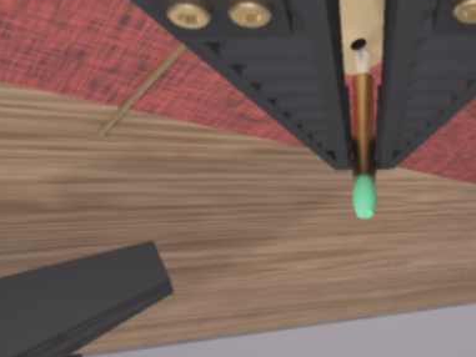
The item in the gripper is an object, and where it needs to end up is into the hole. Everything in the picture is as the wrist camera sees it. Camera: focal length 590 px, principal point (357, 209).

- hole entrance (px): (358, 44)
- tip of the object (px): (362, 52)
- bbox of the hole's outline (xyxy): [351, 38, 365, 49]
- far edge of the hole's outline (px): (360, 48)
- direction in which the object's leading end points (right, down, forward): [0.00, -0.83, 0.56]
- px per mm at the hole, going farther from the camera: 1.7
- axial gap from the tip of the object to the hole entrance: 0.7 mm
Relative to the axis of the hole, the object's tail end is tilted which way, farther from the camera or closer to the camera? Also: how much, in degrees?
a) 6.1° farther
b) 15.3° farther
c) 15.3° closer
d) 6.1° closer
c
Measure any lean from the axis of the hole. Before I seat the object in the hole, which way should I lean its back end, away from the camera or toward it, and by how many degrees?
Away from the camera, by 15.3 degrees.
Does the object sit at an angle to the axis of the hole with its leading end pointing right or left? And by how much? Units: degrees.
right, 15.2°
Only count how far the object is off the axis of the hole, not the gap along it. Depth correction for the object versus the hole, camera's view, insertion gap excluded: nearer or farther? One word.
nearer
